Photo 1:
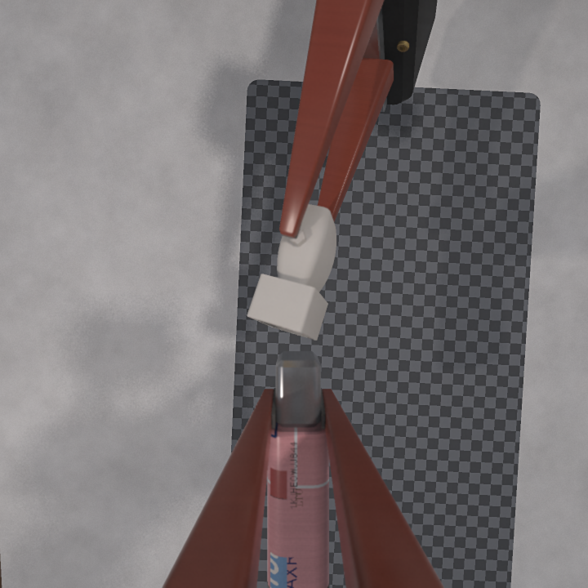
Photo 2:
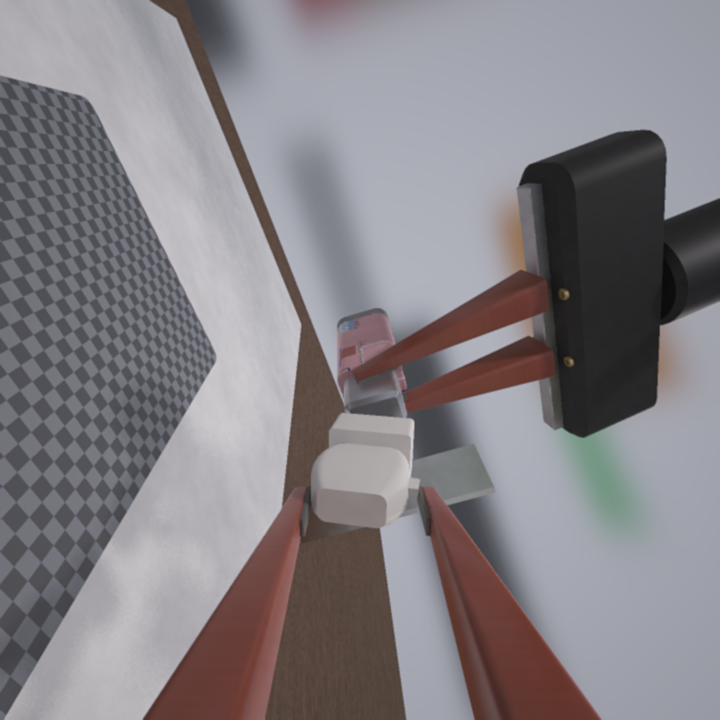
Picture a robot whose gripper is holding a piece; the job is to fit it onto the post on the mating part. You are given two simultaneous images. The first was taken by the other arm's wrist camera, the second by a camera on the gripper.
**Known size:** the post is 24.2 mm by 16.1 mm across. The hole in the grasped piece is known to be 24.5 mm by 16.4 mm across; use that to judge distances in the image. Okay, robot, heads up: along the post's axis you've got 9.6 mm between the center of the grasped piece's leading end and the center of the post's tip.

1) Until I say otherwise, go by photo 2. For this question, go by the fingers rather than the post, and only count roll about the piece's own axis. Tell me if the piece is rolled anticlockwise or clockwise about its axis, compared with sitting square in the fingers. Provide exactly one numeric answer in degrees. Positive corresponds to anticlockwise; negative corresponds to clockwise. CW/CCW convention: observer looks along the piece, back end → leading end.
-1.2
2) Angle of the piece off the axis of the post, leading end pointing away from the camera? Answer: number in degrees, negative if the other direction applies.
16.3
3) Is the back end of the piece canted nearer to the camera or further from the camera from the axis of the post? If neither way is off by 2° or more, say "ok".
Nearer
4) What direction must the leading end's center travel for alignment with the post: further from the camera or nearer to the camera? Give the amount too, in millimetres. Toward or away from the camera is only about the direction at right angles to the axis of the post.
6 mm nearer
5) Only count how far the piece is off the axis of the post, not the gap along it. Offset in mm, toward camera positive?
-6 mm
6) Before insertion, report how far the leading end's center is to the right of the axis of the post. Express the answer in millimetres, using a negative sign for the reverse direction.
-2
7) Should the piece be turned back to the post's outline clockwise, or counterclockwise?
counterclockwise
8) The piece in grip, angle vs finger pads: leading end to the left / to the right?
Right
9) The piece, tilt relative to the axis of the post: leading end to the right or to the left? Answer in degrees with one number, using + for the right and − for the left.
11.2
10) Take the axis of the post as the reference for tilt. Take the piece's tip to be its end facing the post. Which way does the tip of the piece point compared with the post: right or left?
Right
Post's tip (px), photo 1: (298, 355)
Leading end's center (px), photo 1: (284, 329)
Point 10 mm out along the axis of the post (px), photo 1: (298, 329)
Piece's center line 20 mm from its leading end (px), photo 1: (299, 281)
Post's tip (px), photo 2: (376, 414)
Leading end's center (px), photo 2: (375, 441)
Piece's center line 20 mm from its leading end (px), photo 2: (367, 464)
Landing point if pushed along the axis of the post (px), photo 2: (373, 426)
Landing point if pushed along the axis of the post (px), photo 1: (284, 354)
